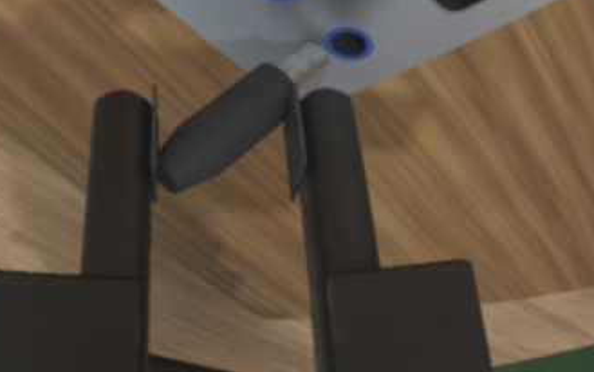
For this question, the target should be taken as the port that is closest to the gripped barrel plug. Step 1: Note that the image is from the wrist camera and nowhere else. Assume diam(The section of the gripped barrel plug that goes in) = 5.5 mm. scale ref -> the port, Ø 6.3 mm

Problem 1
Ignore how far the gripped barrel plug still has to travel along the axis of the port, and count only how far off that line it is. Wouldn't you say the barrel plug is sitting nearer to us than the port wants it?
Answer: No
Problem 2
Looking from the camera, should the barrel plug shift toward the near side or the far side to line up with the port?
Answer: Near side
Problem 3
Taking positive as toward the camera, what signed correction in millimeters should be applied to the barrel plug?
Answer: +2.4 mm
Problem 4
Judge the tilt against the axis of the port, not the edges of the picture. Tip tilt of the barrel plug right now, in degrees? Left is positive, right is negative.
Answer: -30°
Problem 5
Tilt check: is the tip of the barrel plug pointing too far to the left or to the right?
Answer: right
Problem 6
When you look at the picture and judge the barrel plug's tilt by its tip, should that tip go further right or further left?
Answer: The tip should go further left.
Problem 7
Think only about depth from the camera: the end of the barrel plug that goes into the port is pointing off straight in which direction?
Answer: Away from the camera
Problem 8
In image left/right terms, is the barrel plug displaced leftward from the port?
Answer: Yes
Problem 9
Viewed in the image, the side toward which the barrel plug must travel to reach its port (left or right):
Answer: Right
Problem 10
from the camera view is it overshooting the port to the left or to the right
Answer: to the left
